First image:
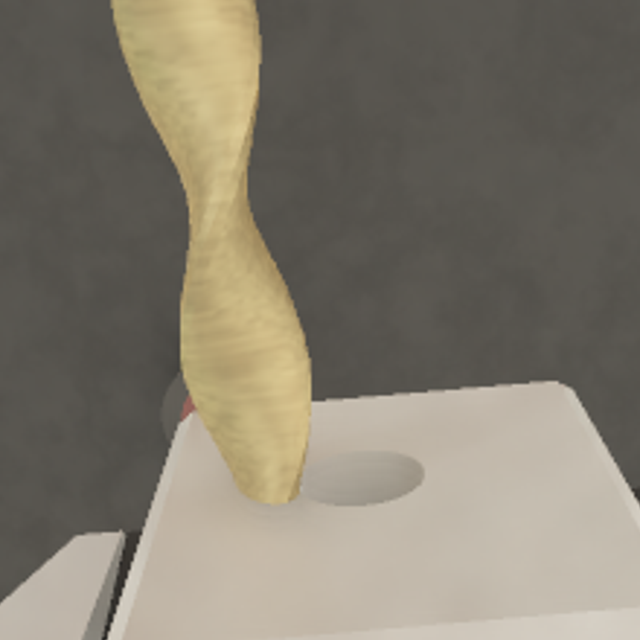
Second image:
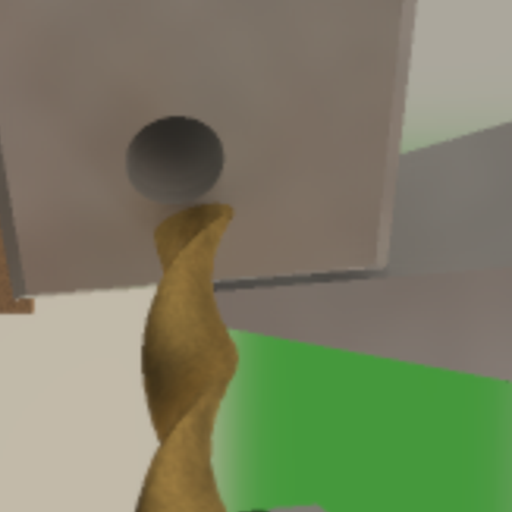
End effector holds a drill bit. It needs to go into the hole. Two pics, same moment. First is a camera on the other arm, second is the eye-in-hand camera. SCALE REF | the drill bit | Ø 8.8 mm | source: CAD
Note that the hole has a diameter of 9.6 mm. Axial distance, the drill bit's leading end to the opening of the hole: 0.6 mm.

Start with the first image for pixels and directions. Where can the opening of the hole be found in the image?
[361, 476]

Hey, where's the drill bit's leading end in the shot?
[266, 486]

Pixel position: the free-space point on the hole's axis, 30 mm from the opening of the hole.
[320, 40]

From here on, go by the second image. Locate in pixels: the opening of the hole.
[174, 161]

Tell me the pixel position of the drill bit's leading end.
[193, 224]

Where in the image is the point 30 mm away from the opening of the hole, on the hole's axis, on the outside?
[202, 369]

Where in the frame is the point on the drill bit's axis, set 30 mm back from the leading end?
[188, 447]

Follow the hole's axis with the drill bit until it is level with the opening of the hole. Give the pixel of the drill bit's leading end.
[192, 220]

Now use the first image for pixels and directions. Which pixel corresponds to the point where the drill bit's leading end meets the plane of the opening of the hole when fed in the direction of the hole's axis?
[267, 493]

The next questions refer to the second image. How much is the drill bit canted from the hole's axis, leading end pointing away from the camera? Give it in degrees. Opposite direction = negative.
-2

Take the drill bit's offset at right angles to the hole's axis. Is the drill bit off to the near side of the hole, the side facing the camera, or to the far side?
far

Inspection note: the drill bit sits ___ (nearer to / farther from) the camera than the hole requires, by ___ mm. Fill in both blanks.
Farther from, 7.0 mm

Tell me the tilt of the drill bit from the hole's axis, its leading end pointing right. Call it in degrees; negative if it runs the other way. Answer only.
6

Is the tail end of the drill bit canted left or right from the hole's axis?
Left
